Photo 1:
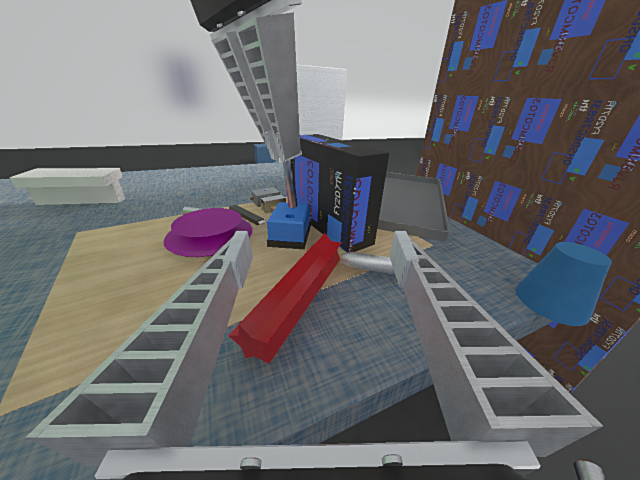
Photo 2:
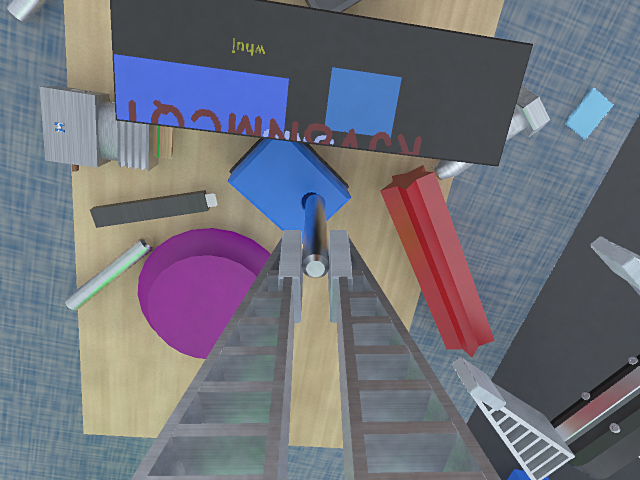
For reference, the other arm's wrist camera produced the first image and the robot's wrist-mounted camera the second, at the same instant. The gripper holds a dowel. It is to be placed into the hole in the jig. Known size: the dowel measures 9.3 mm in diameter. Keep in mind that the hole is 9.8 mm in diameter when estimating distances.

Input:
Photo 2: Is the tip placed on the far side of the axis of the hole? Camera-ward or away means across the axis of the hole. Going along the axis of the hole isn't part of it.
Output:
no

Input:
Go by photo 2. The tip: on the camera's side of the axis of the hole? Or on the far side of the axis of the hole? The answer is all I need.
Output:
camera's side

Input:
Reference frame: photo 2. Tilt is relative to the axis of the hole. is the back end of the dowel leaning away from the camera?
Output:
yes

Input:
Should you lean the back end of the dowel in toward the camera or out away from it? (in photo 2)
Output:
toward

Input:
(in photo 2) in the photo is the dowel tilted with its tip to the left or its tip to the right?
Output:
right

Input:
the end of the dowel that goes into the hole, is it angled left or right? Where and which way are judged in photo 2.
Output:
right
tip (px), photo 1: [293, 207]
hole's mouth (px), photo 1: [290, 215]
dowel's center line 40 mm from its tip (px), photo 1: [288, 167]
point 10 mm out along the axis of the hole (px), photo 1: [290, 206]
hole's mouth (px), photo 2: [311, 202]
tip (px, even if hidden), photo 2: [315, 202]
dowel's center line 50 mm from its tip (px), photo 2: [315, 251]
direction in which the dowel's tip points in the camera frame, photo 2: [-0.02, -0.42, 0.91]
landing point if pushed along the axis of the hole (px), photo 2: [314, 197]
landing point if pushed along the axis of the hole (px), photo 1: [293, 215]
